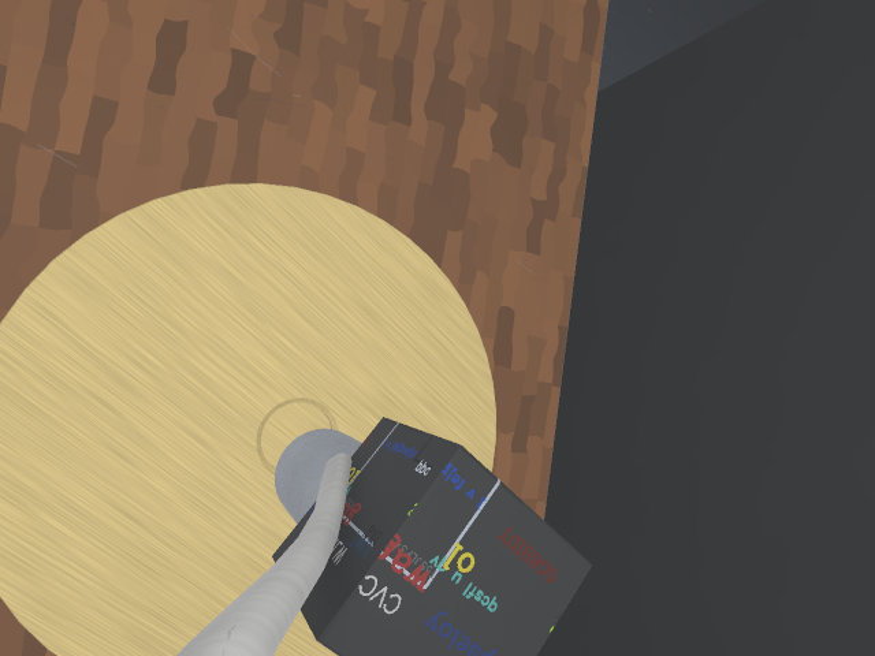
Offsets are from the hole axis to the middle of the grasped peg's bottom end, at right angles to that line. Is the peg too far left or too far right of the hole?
left

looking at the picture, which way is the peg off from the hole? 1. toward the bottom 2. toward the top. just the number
1

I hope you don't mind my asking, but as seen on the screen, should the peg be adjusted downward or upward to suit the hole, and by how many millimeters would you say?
Upward, 2 mm
